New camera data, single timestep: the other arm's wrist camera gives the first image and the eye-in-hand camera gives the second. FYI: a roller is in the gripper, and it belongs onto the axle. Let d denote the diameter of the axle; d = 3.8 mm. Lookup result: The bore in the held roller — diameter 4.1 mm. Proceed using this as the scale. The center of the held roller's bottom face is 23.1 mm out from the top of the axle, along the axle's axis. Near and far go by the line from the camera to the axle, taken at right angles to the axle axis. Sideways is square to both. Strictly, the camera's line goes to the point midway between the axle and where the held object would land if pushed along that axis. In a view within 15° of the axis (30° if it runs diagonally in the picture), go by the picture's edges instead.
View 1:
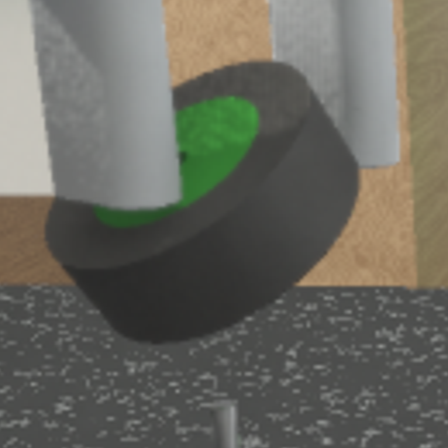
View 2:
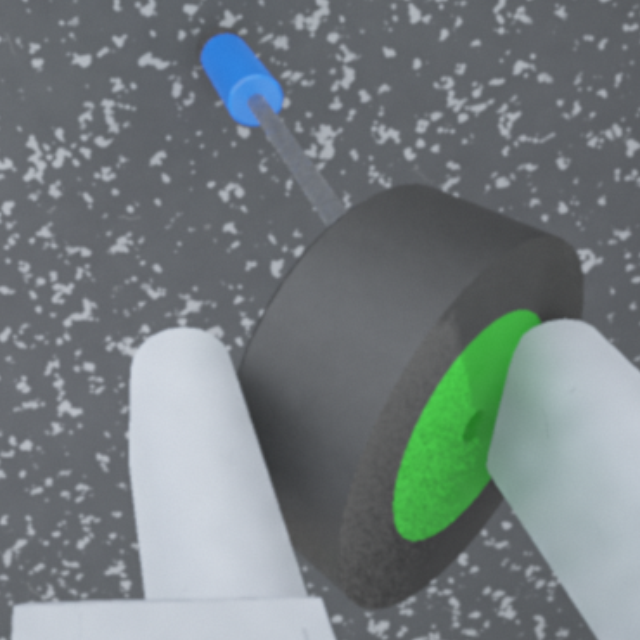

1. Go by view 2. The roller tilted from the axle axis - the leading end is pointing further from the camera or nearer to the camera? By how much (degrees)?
Nearer, 20 degrees
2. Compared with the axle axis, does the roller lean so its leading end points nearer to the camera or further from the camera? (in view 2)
Nearer
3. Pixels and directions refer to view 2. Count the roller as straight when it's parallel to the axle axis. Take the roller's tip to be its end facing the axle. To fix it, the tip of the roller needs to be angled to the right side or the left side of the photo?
It needs to be angled to the right side.
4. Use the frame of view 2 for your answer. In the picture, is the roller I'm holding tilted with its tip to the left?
Yes
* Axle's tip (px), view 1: (222, 403)
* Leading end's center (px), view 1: (232, 240)
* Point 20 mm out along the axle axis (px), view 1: (209, 272)
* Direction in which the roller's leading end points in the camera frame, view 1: [0.41, 0.62, 0.67]
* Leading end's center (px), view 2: (351, 351)
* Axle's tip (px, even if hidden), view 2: (346, 232)
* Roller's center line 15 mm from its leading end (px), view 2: (469, 424)
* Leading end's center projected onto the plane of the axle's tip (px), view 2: (297, 252)
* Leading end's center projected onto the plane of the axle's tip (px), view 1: (246, 389)
